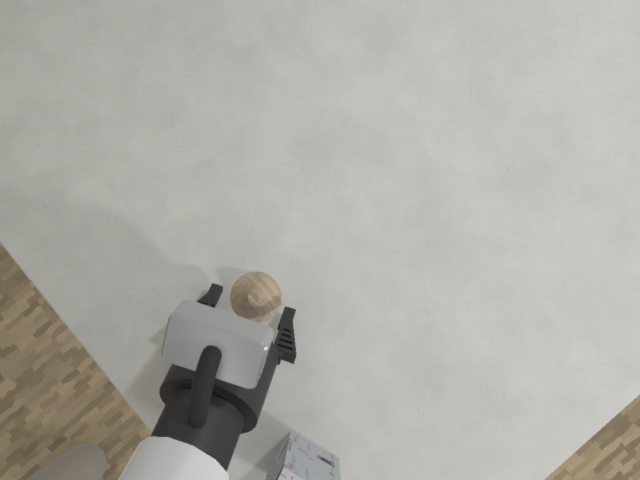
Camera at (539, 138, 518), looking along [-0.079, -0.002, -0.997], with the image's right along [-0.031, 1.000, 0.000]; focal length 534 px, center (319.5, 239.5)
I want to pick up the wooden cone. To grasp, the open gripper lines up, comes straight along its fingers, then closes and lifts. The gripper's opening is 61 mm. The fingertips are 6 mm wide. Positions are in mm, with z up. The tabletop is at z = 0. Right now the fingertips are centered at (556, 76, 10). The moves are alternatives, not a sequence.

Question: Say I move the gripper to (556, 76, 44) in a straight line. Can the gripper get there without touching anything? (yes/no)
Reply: yes

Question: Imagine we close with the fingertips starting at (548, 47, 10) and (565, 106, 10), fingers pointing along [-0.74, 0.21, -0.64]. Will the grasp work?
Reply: No.

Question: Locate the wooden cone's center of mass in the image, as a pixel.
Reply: (255, 297)
